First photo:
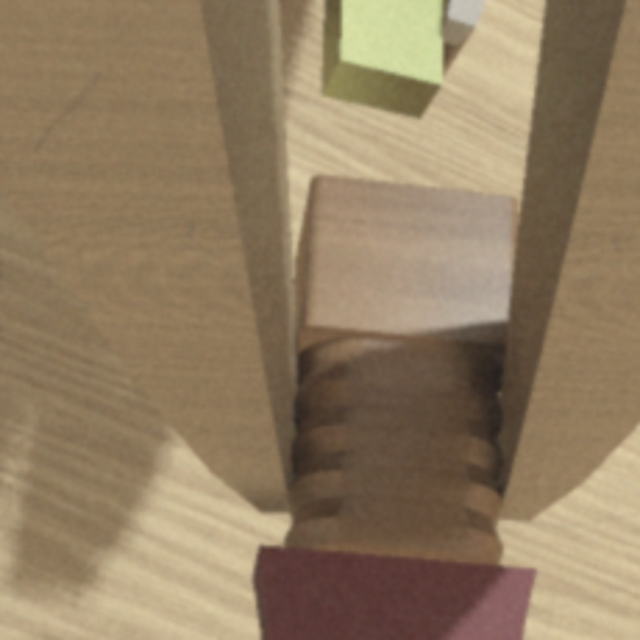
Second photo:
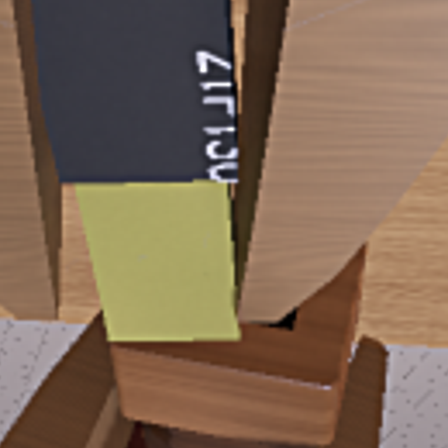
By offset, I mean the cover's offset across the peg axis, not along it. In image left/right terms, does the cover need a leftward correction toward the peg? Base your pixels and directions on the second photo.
Yes
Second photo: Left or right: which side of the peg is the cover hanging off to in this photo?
right
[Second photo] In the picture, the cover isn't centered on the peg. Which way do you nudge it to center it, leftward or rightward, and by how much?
Leftward, 7 mm
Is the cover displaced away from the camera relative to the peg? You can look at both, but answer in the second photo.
Yes
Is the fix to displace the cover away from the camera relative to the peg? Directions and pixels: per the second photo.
No
